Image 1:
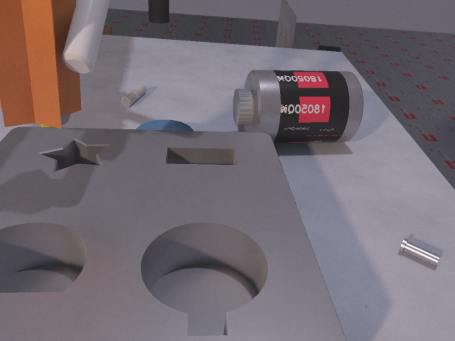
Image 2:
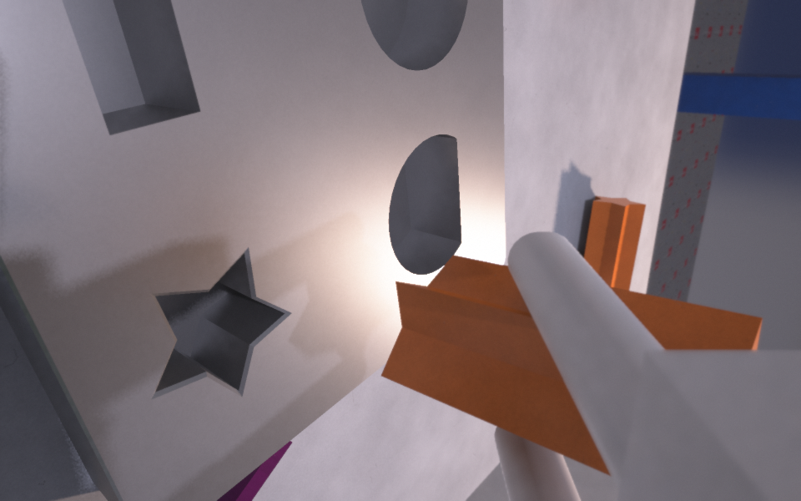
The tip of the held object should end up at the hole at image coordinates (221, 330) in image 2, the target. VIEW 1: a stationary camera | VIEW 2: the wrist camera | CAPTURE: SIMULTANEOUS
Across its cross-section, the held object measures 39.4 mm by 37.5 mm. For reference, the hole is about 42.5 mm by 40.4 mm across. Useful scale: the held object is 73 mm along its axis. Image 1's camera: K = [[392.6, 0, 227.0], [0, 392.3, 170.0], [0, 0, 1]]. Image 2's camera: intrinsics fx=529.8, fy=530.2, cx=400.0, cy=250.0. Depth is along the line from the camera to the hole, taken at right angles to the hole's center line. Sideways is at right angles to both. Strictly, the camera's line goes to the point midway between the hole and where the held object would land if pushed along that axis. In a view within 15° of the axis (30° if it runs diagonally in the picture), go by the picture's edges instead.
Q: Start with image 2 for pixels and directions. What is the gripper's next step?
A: Swing the held object's back end 3.1° toward the bottom of the picture and 3.5° away from the viewer, pivoting on its leading end. Turn it 8.7° anticlockwise, as seen from its back end. Shift the held object 25.8 mm toward the bottom of the picture and 26.6 mm toward the viewer. Then push it straight in.
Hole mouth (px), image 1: (76, 153)
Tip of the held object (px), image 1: (39, 113)
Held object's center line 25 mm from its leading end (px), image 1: (33, 64)
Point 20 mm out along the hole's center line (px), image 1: (71, 125)
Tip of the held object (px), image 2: (428, 324)
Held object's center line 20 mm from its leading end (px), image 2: (491, 344)
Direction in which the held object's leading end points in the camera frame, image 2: [-0.74, -0.16, 0.65]
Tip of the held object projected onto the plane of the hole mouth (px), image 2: (322, 281)
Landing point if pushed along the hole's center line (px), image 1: (53, 185)
